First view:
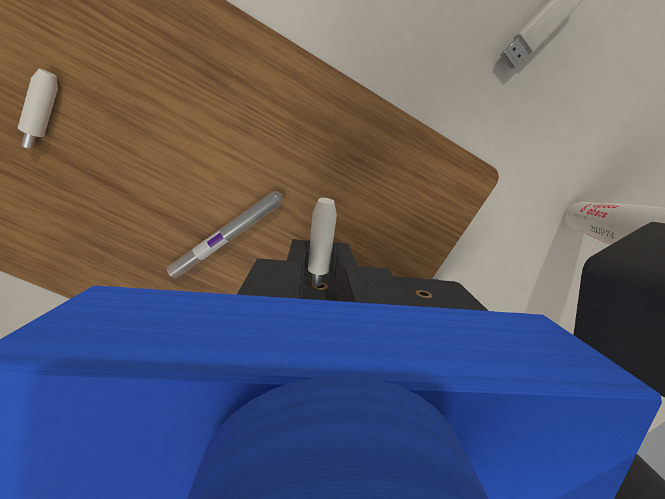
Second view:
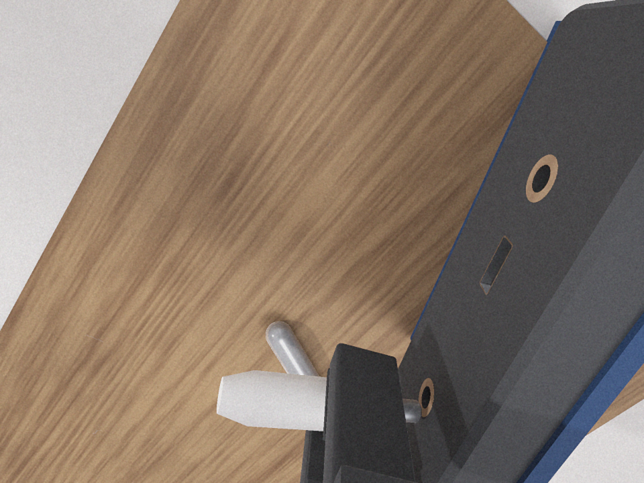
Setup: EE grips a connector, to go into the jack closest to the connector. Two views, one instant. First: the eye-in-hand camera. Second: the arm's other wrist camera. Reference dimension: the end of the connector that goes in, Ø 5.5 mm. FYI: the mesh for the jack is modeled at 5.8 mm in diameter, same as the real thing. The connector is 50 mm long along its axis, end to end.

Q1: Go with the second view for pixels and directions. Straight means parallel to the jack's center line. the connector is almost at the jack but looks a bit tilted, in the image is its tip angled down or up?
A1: its tip is angled up.

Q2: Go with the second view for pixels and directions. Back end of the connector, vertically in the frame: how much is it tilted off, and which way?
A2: 7°, down

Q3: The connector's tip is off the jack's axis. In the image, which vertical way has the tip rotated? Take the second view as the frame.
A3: Up

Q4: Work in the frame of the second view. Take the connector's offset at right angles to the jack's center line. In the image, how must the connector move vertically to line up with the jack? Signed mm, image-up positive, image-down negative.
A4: +3.9 mm

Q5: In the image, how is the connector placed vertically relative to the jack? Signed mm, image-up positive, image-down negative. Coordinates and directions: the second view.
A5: -3.9 mm

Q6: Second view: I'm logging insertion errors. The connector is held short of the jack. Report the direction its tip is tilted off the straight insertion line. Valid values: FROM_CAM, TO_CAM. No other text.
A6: FROM_CAM

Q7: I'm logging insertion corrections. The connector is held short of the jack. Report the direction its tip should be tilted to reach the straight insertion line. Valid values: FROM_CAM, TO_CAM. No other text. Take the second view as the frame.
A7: TO_CAM

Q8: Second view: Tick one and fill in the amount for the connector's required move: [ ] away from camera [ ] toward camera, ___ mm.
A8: Away from camera, 1.1 mm
